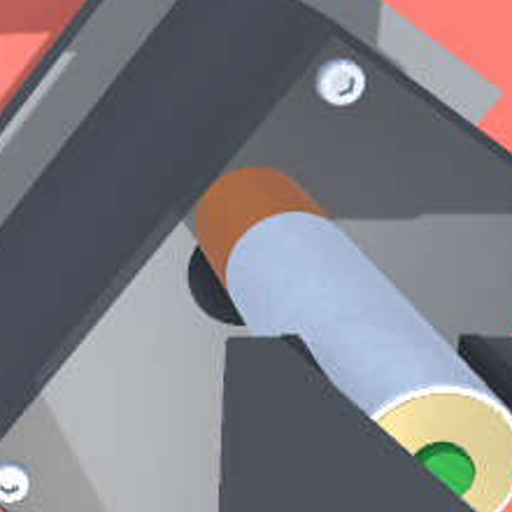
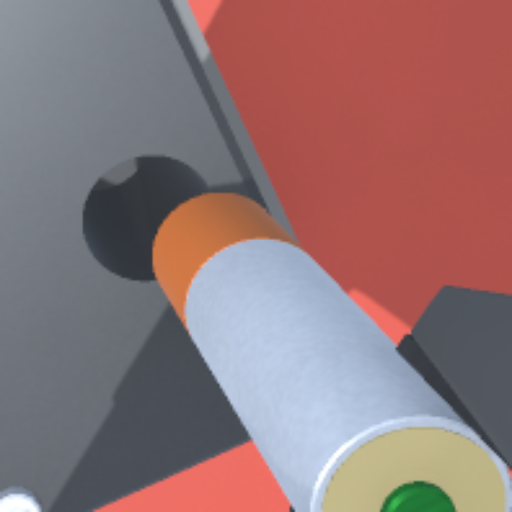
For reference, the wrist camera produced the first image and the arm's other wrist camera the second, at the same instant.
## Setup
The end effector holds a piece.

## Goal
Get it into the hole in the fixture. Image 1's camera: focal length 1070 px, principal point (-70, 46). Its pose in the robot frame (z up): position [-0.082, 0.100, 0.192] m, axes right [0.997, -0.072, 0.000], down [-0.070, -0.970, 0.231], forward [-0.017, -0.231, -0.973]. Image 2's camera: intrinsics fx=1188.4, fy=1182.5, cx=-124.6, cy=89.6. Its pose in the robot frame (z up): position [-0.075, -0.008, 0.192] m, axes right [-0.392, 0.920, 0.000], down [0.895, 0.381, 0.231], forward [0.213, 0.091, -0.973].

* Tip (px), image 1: (251, 220)
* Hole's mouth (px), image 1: (246, 272)
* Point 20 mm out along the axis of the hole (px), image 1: (298, 352)
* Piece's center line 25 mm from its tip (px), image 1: (323, 316)
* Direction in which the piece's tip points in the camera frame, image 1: [0.00, -0.23, 0.97]
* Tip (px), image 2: (215, 252)
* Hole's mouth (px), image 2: (148, 219)
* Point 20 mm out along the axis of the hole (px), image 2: (195, 289)
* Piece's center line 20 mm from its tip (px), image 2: (274, 328)
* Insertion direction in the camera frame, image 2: [0.00, -0.23, 0.97]
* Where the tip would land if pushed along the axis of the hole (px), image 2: (211, 246)
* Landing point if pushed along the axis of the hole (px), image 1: (247, 214)
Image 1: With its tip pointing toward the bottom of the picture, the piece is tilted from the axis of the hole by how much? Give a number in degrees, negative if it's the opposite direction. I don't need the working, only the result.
0
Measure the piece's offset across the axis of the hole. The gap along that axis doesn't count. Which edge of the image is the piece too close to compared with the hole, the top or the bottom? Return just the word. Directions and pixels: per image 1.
top
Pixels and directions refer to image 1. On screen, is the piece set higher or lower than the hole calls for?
higher
